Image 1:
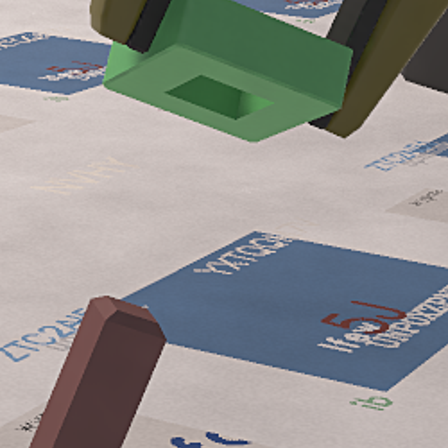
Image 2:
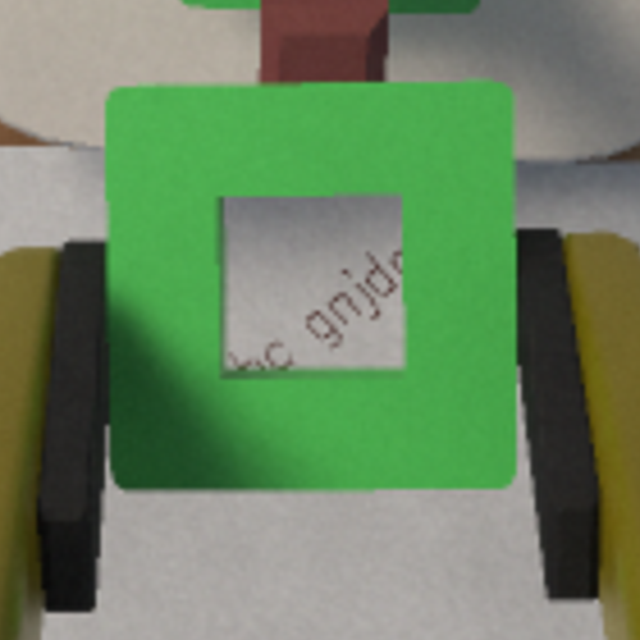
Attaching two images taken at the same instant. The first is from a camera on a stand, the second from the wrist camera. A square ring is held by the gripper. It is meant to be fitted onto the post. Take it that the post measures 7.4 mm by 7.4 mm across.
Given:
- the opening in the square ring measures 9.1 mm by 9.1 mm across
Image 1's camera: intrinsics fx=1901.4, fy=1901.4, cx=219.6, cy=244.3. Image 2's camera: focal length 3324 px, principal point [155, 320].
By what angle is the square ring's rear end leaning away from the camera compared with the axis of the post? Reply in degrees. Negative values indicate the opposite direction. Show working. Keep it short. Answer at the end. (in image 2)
Leading end at [314, 279]
10 mm back along its center line: [308, 292]
If it were straight, that would be at [309, 383]
The difference has a component of 79.3 px towards the camera
At about 17.61 px/mm, that's 79.3 / 17.61 = 4.5 mm
Its rear end leans asin(4.5 / 10) = 27° that way, so its leading end points away from the camera
So: -27
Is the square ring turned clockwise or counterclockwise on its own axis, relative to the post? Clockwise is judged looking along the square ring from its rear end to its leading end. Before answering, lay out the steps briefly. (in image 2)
Across its leading end, its midline runs from [119, 281] to [511, 277]
Matched to the post, that would run from [119, 273] to [511, 286]
So it's rolled about 2° counterclockwise
So: counterclockwise
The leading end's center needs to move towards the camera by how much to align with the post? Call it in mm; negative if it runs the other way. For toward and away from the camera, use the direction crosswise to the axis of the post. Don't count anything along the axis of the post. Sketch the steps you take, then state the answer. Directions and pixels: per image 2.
Image 2: leading end at [314, 279], post at [322, 73]
Image 1: leading end at [218, 97], post at [132, 309]
Let g be the gap along the axis, d the offset away from image 2's camera, and s the offset to the right in image 2
s ≈ 0.1 mm
In image 2 it looks 10.6 mm out along the axis: 0.45 g + 0.89 d = 10.6
In image 1 it looks 24.7 mm out along the axis: 0.98 g - 0.2 d + 0.07 s = 24.7
Solving: g = 25.0 mm, d = -0.8 mm
So: -0.8
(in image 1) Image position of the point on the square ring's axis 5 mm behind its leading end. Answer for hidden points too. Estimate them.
[228, 55]
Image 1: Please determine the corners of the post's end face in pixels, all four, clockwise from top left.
[106, 295], [147, 308], [158, 323], [117, 309]
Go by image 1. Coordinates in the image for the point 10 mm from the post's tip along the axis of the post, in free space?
[167, 226]
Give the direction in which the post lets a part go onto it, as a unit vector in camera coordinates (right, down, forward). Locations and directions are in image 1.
[-0.39, 0.91, 0.17]
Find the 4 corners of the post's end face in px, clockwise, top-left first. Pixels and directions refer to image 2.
[280, 33], [367, 35], [364, 112], [278, 110]
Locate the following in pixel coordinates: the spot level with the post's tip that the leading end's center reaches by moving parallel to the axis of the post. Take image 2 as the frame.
[324, 60]
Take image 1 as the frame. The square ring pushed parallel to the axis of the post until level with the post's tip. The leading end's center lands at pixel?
[131, 307]
